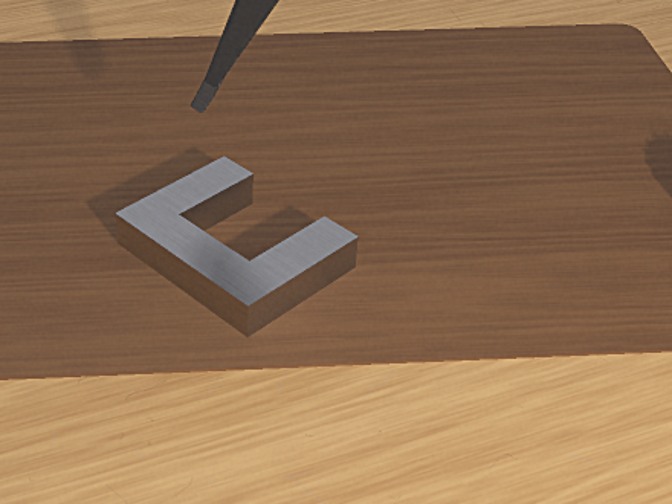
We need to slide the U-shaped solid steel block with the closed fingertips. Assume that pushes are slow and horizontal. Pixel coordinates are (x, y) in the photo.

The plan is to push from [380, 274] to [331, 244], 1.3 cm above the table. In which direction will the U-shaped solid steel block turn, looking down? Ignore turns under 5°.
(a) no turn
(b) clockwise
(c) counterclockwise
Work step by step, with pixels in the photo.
In the photo, it goes mostly left.
The center of mass is at [225, 245].
The push's line passes above the center of mass.
Pushing left, above the center of mass, turns it counterclockwise.
Answer: c
